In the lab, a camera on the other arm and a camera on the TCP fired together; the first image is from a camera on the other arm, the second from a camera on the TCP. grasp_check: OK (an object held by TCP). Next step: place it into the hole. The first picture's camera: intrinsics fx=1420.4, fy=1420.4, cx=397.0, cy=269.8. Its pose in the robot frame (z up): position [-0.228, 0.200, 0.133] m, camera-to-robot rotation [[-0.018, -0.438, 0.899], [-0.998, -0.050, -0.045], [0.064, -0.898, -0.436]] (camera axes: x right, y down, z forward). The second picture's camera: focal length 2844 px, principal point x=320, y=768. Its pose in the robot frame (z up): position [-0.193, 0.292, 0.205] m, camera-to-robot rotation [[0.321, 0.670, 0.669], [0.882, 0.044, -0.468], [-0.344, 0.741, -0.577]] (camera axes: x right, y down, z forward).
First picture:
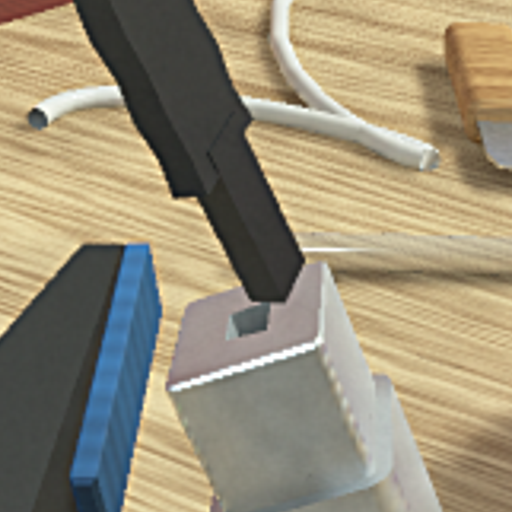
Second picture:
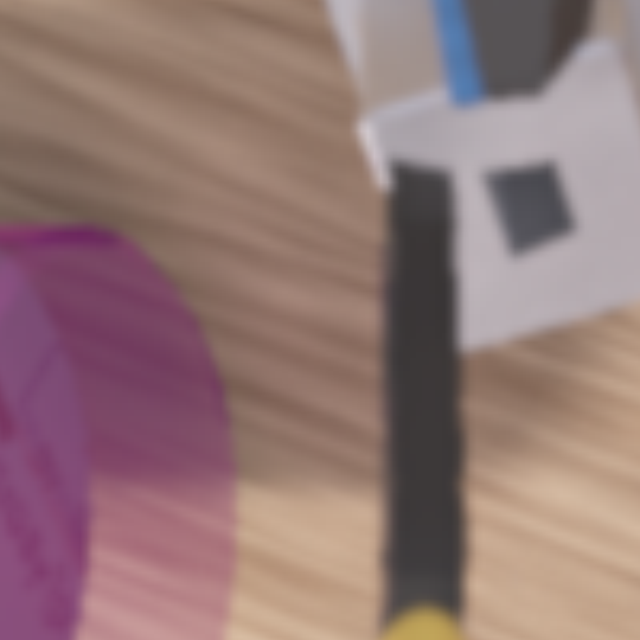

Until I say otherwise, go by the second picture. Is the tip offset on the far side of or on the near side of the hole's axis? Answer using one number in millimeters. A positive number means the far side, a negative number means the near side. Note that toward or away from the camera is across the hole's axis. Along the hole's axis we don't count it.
-5

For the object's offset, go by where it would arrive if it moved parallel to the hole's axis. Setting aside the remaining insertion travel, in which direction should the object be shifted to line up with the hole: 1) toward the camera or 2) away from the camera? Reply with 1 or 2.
2

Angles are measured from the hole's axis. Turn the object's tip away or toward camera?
toward

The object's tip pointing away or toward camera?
away

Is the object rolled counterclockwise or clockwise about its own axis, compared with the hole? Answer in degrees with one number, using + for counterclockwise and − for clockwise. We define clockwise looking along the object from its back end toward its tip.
-21

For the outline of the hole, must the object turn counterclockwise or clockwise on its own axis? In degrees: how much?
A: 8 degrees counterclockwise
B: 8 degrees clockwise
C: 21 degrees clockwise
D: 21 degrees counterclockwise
D

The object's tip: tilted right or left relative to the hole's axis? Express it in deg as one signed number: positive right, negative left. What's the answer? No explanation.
1
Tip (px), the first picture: x=277, y=284
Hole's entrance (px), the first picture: x=248, y=320
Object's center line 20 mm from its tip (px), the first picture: x=204, y=137
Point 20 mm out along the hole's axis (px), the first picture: x=182, y=170
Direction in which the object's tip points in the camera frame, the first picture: [0.33, 0.75, 0.57]
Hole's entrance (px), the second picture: x=531, y=206
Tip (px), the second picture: x=418, y=206
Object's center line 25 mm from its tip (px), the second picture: x=419, y=373
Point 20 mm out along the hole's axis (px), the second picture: x=553, y=377
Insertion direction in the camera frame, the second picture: [-0.02, -0.70, 0.71]
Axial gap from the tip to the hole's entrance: 6 mm
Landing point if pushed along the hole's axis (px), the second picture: x=414, y=155
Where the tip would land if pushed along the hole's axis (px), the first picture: x=298, y=332

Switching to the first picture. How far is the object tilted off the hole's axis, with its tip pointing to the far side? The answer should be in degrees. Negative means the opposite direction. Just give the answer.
10

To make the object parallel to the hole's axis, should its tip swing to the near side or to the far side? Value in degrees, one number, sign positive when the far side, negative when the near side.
-10

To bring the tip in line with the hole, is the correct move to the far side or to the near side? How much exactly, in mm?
Far side, 8 mm

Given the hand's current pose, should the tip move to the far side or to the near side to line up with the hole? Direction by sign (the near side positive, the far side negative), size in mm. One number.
-8
